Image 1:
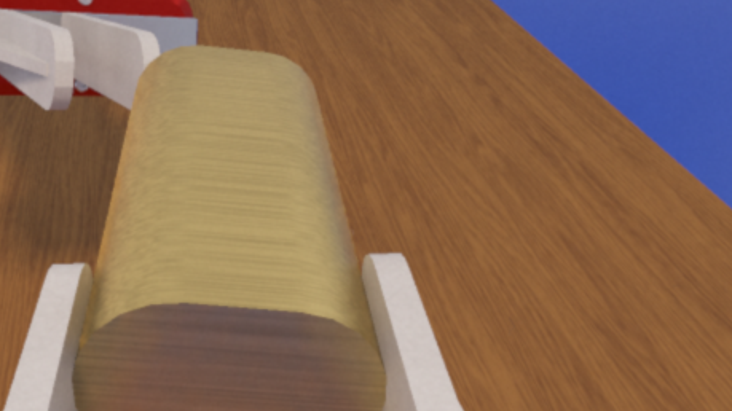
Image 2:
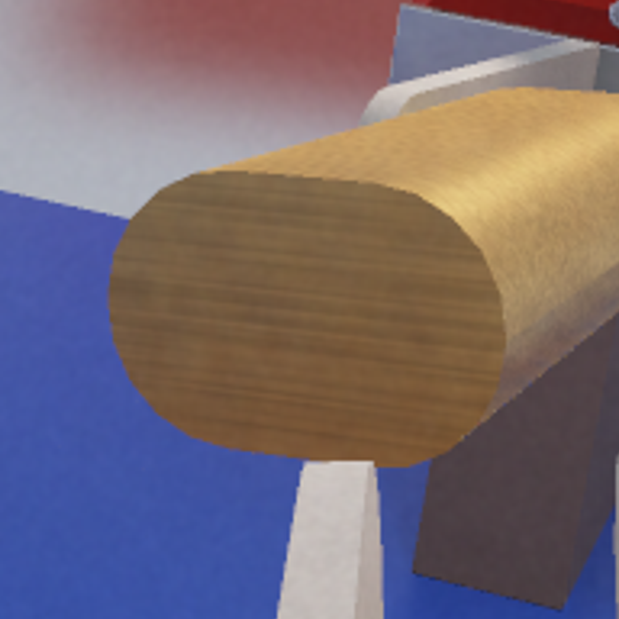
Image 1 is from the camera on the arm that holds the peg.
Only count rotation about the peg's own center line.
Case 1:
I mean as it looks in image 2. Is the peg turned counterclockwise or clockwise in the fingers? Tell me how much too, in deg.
8 deg counterclockwise

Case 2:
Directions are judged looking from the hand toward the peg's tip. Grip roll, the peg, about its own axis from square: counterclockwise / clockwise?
clockwise
